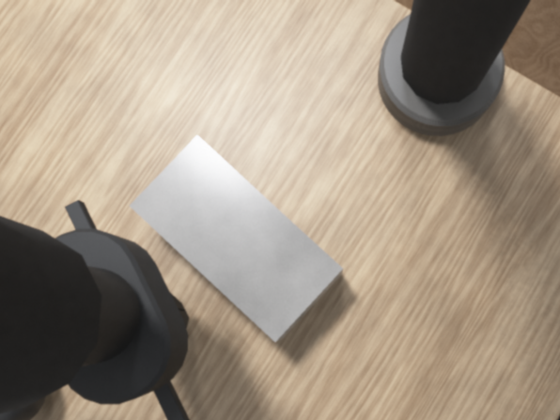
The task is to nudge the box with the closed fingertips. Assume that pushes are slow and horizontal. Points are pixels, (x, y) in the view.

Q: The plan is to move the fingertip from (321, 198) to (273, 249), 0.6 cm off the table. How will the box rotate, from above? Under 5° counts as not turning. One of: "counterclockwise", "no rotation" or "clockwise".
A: clockwise
